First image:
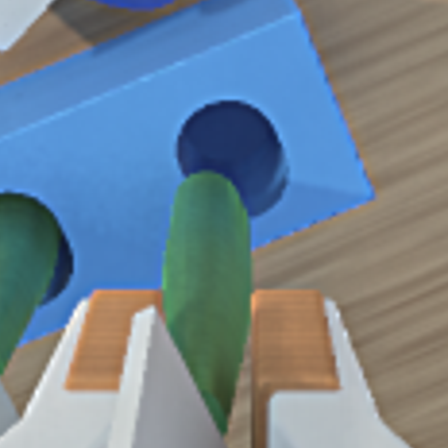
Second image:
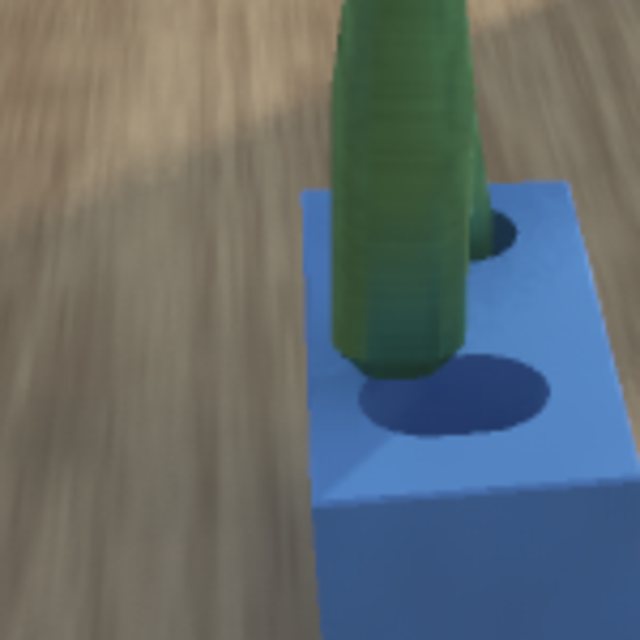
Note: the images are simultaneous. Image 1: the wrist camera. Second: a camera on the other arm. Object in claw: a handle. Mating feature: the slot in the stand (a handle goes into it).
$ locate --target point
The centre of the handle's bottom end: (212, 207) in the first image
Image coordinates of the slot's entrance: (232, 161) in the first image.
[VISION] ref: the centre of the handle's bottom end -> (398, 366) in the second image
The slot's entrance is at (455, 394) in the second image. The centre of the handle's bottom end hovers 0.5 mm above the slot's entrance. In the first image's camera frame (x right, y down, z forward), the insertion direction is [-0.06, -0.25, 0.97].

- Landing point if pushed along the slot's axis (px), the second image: (398, 369)

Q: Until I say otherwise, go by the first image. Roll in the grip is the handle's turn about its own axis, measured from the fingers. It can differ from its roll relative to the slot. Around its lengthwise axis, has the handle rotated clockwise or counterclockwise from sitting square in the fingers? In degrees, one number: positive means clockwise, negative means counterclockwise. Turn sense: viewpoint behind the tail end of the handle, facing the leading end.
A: -25
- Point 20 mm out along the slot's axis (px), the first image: (240, 199)

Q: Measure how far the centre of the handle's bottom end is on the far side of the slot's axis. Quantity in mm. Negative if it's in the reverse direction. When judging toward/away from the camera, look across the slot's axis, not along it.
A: 7.9

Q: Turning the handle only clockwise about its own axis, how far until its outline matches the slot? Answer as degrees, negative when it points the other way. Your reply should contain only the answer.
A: 2

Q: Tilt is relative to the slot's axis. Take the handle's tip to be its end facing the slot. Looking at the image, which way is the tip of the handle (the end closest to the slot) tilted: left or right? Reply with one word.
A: right

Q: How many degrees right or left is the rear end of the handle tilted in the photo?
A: 3° left.
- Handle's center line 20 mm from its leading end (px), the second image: (401, 224)
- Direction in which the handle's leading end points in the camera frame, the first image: [0.00, -0.22, 0.98]
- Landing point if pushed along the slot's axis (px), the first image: (212, 206)

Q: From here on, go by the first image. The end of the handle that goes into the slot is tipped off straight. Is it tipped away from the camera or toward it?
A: away

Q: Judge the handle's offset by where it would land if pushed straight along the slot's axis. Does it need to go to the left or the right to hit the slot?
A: right

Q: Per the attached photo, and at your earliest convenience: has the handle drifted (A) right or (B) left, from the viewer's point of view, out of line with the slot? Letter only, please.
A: B
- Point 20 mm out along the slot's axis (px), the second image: (450, 255)
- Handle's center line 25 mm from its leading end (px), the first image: (209, 257)

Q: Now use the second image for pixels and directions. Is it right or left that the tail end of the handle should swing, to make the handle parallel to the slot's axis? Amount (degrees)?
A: 3° left

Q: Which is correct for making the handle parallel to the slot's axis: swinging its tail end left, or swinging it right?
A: Left

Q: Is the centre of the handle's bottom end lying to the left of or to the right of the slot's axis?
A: Left

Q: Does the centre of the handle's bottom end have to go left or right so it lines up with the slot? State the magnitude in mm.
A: 6.7 mm right
